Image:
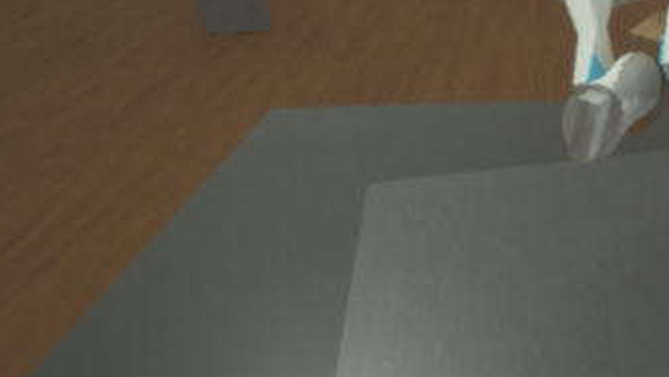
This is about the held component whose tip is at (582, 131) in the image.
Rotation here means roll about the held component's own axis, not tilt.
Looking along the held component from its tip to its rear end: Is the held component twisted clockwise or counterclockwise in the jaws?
clockwise
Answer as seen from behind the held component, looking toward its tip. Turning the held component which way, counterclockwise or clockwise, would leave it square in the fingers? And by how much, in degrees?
31° clockwise
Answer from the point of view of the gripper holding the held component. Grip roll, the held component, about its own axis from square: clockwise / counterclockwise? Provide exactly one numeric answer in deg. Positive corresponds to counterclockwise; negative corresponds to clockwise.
31
